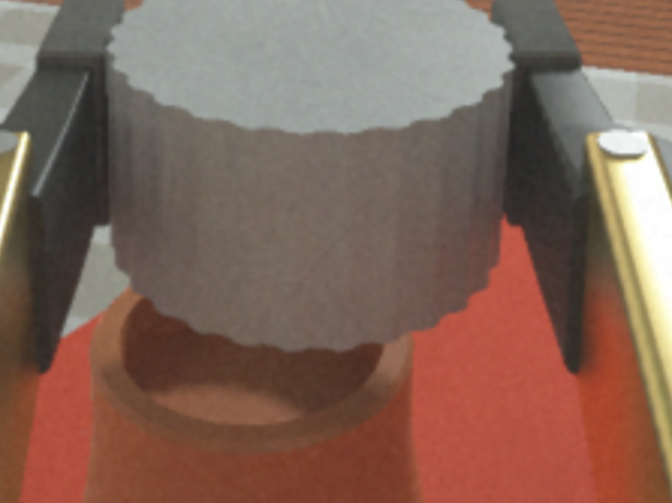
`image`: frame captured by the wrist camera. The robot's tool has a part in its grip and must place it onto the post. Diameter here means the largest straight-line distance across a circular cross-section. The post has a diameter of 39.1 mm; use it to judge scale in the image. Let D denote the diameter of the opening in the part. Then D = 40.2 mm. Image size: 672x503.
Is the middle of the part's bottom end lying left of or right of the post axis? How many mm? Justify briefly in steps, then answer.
Bottom at x=305, y=228, post at x=252, y=333
Gap along the axis ≈ 13.6 mm
Pushed straight on, it lands at x=305, y=328
Its miss has a component of 52.6 px right
Scale that way ≈ 8.24 px/mm
Offset = 52.6 / 8.24 = 6.4 mm
Answer: right, 6.4 mm

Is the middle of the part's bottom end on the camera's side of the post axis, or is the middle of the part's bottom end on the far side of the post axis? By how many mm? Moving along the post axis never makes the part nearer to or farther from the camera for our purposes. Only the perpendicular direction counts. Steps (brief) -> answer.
Bottom at x=305, y=228, post at x=252, y=333
Gap along the axis ≈ 13.6 mm
Pushed straight on, it lands at x=305, y=328
Its miss has a component of 4.3 px away from the camera
Scale that way ≈ 5.12 px/mm
Offset = 4.3 / 5.12 = 0.8 mm
Answer: far side, 0.8 mm

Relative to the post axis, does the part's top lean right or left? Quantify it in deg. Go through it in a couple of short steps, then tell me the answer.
Bottom at x=305, y=228
20 mm back along its center line: x=309, y=73
If it were straight, that would be at x=306, y=73
The difference has a component of 3.5 px right
At about 8.67 px/mm, that's 3.5 / 8.67 = 0.4 mm
Its top leans asin(0.4 / 20) = 1° that way, so its bottom points left
Answer: right, 1°
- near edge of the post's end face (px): x=249, y=442
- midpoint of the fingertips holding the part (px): x=308, y=76
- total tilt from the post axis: 1°
